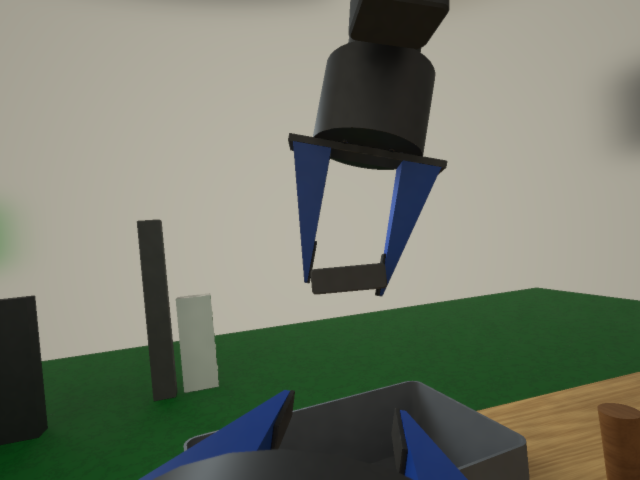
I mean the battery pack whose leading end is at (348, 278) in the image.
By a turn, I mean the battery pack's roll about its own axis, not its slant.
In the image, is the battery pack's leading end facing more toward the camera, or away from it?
toward
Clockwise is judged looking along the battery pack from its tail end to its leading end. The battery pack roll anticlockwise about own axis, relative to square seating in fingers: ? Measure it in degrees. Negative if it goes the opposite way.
-15
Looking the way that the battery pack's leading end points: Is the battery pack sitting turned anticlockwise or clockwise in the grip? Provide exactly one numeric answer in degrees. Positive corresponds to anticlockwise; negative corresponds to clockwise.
-15
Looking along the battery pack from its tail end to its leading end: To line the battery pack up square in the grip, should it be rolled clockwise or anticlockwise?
anticlockwise
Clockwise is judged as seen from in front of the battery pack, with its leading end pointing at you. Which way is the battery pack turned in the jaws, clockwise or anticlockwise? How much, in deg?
anticlockwise, 15°
